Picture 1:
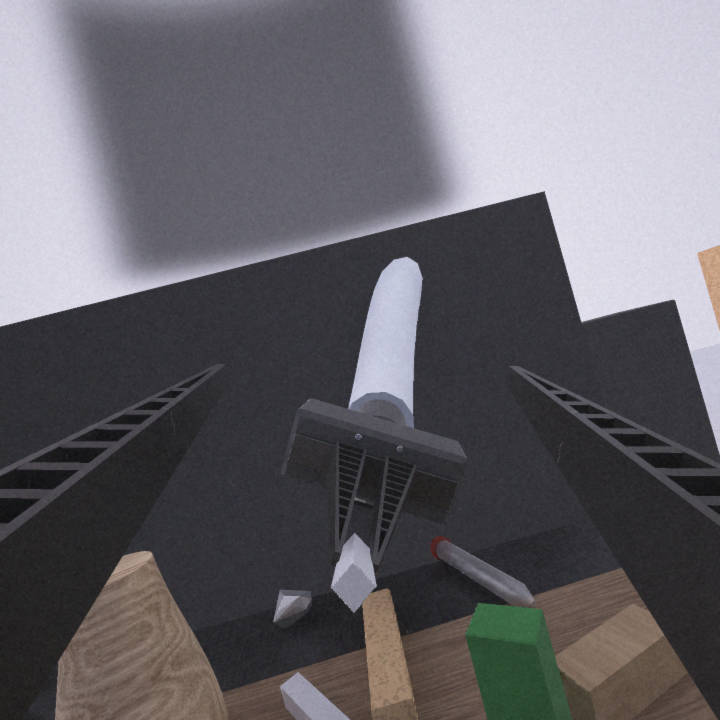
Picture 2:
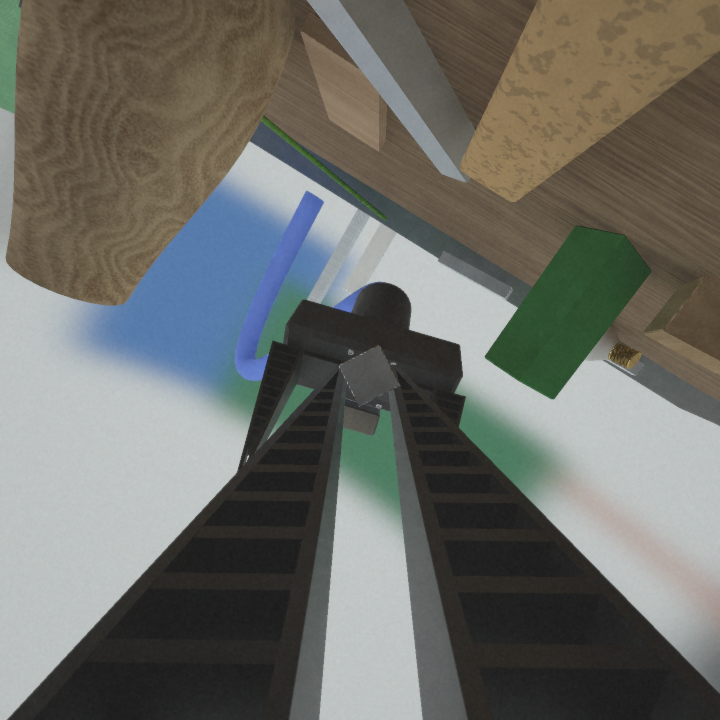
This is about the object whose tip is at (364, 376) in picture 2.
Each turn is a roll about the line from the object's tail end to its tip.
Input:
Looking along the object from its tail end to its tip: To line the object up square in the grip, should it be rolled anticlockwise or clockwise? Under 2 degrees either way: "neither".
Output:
Clockwise

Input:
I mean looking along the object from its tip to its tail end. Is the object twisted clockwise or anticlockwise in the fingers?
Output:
Clockwise

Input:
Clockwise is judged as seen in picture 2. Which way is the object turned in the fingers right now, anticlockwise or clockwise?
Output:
Anticlockwise

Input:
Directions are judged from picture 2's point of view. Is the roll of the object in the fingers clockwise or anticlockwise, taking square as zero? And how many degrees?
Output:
Anticlockwise, 27 degrees
